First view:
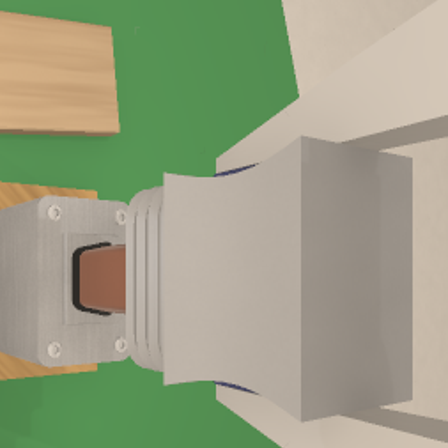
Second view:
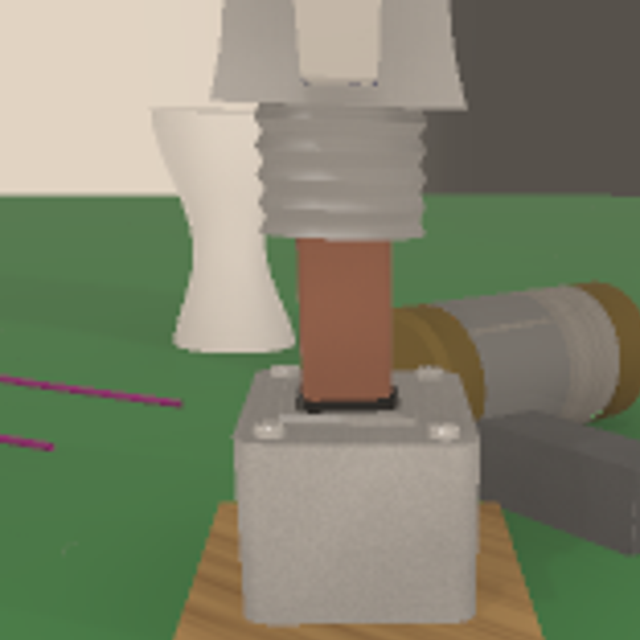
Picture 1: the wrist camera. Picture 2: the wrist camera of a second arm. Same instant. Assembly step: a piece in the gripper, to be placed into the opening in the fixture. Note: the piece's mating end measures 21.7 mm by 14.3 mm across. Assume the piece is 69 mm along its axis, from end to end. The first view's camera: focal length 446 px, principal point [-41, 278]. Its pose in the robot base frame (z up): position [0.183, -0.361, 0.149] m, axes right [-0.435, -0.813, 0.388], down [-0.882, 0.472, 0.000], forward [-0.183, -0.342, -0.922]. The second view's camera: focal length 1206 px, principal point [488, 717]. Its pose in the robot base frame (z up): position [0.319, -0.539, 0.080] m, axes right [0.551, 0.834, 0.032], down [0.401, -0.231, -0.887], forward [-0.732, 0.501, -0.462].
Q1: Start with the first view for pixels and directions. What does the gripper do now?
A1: It's lined up and straight, so push it straight in.
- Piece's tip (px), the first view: [96, 278]
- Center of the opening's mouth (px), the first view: [93, 278]
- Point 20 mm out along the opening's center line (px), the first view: [140, 278]
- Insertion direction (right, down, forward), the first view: [-0.39, 0.00, 0.92]
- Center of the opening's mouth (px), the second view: [348, 396]
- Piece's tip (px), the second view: [347, 387]
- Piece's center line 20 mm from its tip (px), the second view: [345, 259]
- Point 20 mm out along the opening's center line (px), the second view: [345, 269]
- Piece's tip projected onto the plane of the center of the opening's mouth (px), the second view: [348, 396]
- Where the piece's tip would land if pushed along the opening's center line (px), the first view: [93, 278]
